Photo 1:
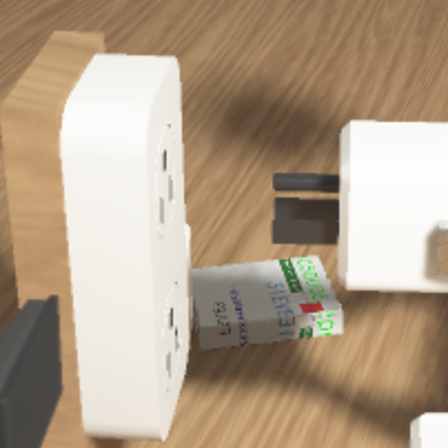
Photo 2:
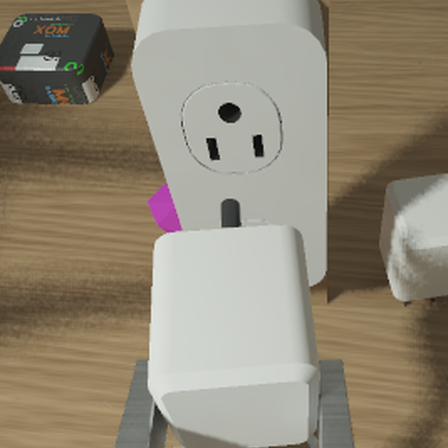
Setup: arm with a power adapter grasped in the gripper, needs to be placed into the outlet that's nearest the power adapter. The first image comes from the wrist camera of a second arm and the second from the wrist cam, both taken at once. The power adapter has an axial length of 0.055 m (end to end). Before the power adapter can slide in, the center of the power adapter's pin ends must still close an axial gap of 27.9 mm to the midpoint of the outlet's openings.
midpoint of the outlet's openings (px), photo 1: x=165, y=181
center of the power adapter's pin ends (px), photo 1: x=273, y=202
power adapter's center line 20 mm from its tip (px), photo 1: x=350, y=204
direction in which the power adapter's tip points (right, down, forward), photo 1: [-1.00, -0.02, 0.04]
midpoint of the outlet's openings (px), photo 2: x=233, y=132
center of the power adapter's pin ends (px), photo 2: x=233, y=221
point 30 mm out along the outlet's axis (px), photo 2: x=231, y=214
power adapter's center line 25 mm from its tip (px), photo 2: x=236, y=301
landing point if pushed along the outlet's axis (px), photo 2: x=234, y=146
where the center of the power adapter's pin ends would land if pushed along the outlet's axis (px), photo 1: x=166, y=197
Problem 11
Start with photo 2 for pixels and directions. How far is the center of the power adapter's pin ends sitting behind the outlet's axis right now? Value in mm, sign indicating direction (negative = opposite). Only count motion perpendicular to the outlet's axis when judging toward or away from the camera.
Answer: +5
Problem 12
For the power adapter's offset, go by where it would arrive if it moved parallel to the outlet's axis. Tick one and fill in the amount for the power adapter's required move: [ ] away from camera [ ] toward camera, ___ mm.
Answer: Toward camera, 5 mm
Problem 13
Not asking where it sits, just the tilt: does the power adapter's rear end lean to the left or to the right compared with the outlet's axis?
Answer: right
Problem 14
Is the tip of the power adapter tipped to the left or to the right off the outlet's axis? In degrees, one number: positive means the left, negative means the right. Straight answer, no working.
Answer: +3.0
